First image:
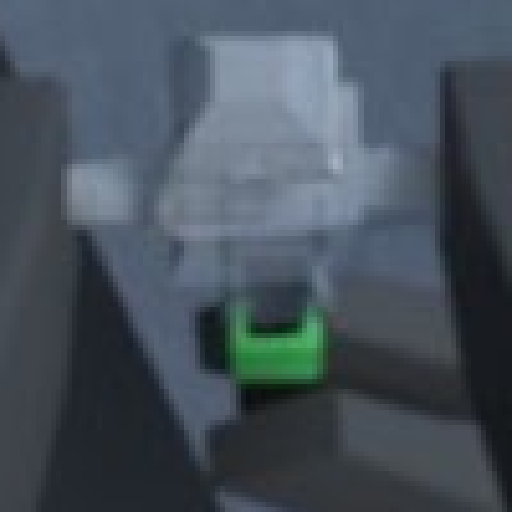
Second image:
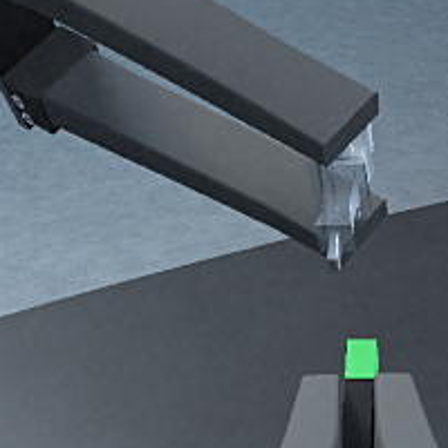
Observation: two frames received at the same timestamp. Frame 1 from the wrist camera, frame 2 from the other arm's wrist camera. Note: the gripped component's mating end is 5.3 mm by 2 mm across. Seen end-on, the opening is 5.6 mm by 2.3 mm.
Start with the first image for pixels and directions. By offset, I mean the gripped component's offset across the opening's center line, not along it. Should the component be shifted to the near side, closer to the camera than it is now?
No

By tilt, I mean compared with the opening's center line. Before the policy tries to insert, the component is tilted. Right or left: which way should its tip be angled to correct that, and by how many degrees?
Left, 3 degrees
